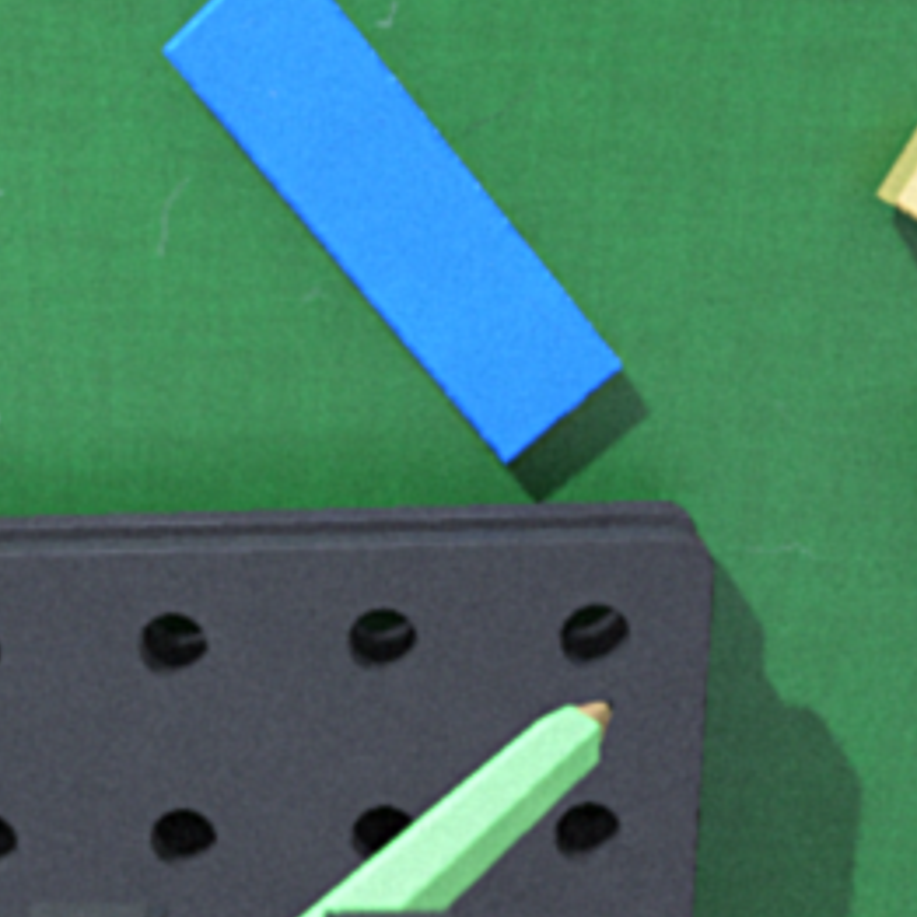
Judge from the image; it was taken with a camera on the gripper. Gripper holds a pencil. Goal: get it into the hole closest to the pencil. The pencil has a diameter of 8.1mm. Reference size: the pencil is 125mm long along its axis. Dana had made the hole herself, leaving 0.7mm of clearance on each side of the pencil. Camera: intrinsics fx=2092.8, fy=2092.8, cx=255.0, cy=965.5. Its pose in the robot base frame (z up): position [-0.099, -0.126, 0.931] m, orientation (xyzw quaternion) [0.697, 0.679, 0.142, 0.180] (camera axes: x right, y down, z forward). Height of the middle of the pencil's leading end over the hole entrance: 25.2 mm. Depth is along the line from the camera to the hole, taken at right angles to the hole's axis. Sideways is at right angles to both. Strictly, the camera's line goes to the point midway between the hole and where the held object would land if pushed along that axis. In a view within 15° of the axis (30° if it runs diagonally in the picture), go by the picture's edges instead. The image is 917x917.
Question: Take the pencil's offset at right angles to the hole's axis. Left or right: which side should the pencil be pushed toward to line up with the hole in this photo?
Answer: right
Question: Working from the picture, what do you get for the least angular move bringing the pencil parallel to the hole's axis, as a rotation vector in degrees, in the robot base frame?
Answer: [-20, 6, 0]
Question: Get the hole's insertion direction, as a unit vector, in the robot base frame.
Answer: [0.00, 0.00, -1.00]
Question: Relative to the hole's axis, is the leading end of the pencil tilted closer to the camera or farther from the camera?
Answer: Farther
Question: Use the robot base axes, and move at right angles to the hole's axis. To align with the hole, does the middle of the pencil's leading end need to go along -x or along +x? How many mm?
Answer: -x, 1 mm
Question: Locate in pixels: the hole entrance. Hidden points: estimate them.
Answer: [595, 637]
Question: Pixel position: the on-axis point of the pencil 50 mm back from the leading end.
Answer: [491, 810]
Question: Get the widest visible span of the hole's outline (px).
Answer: 72 px
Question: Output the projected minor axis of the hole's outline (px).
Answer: 67 px
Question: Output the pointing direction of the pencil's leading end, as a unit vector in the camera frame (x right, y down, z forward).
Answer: [0.39, -0.33, 0.86]
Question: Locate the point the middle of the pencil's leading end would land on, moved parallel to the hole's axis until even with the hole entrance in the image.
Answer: [590, 641]
